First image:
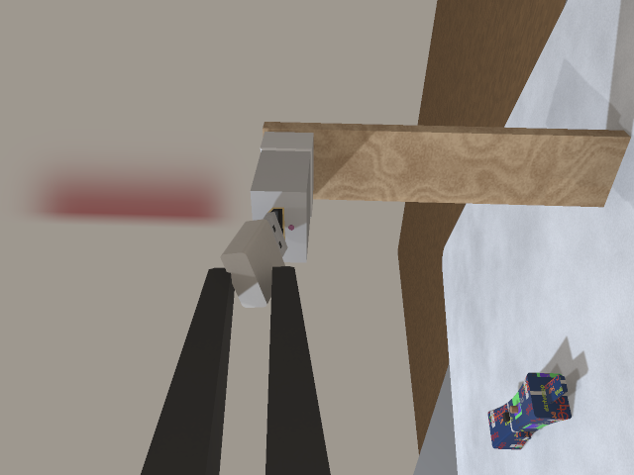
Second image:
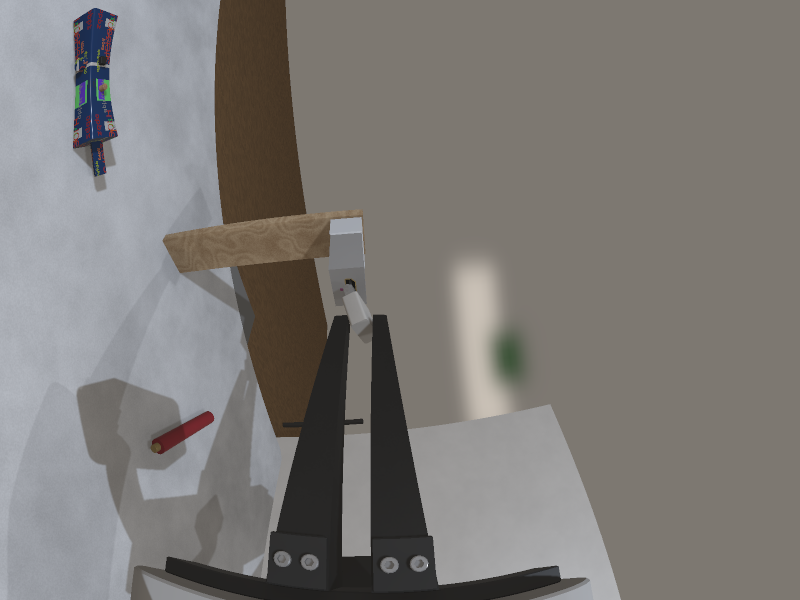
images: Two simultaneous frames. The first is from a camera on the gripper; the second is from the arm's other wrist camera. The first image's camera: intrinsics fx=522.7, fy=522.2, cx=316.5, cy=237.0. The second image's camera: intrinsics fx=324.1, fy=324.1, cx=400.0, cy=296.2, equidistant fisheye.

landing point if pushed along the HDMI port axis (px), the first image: x=276, y=226
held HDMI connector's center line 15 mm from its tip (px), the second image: x=358, y=312
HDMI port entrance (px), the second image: x=351, y=288
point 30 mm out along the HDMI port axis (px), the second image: x=352, y=334
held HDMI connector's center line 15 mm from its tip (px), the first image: x=259, y=256
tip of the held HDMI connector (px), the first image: x=275, y=230
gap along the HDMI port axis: 2.1 mm
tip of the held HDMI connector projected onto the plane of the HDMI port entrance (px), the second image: x=351, y=288
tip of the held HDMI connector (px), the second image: x=351, y=291
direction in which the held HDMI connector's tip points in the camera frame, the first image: [0.26, -0.55, 0.79]
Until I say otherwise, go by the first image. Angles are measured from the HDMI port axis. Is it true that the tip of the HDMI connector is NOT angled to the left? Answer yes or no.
yes
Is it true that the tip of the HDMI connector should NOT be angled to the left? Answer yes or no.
no
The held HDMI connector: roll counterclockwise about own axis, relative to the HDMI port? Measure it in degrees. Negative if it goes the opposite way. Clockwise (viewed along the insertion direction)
18
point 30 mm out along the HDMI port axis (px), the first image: x=265, y=286
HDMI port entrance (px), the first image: x=275, y=226
